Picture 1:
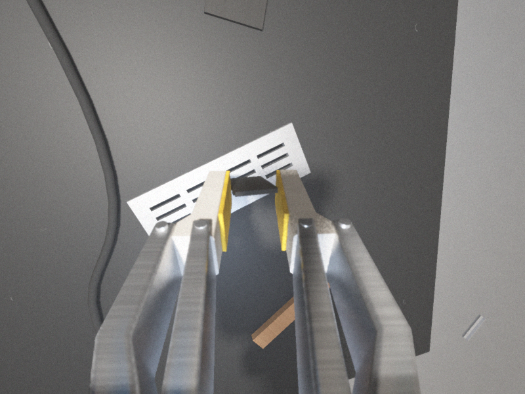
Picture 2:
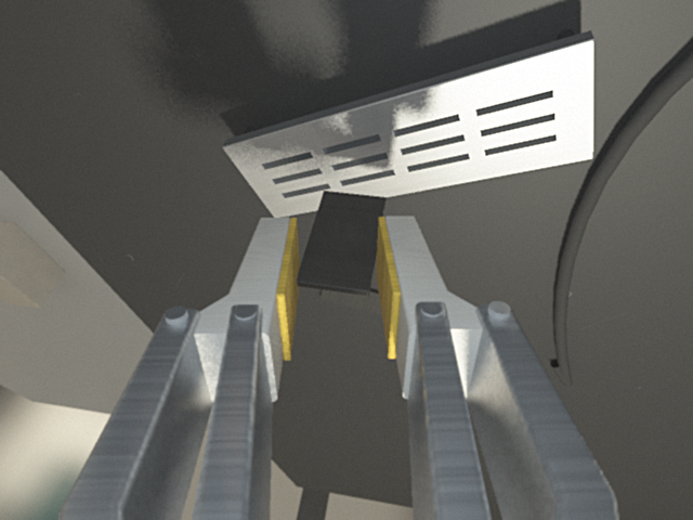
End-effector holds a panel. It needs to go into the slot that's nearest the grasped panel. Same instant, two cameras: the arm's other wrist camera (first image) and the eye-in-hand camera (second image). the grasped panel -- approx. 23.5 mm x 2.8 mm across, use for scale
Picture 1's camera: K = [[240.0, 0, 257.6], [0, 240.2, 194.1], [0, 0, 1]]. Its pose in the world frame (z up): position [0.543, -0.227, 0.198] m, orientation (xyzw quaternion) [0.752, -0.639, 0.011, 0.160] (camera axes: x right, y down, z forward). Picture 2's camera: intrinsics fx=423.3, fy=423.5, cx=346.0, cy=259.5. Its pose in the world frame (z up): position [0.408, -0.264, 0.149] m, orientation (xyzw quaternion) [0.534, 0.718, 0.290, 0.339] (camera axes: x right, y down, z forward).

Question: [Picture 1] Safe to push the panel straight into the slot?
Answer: No. Turn the panel 22 deg counterclockwise, as seen from its rear end. Move the panel 1.1 mm right and 1.7 mm down in the image. Then guide it straight in.
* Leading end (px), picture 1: (243, 179)
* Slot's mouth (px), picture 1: (241, 177)
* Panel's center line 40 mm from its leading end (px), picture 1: (256, 191)
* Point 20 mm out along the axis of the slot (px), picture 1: (246, 182)
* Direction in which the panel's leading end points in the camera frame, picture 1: [-0.22, -0.23, 0.95]
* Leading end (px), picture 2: (354, 196)
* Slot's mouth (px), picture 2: (359, 162)
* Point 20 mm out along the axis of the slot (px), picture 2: (350, 196)
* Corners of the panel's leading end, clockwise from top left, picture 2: (323, 190), (386, 196), (385, 202), (324, 195)
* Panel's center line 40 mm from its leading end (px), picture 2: (333, 282)
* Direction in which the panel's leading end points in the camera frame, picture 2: [0.18, -0.78, 0.60]
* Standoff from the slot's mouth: 17.7 mm
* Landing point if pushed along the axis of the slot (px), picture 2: (362, 165)
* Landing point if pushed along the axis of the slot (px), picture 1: (240, 175)
